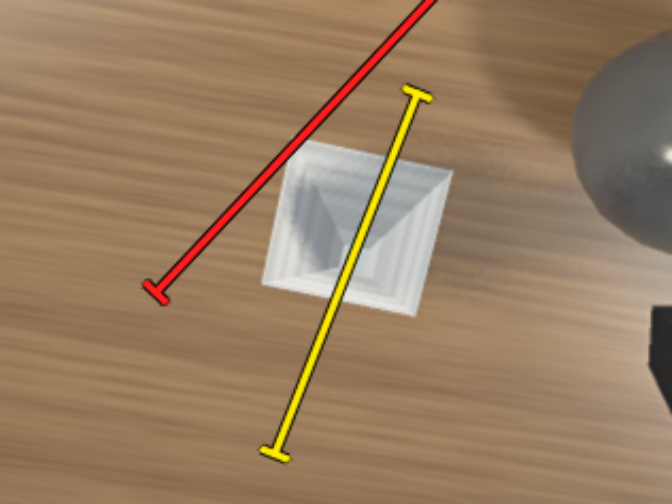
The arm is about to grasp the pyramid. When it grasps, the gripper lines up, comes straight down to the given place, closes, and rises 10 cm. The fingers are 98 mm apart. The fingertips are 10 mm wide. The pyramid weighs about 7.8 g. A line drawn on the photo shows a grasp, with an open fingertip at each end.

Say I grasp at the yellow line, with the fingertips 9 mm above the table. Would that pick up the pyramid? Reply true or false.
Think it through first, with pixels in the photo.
Open fingertips: (274, 454) and (417, 93)
Way in: clear.
The fingers overlap it by 6 mm from their tips.
They meet a corner or a slope.
That's too steep for friction to hold.
Answer: false
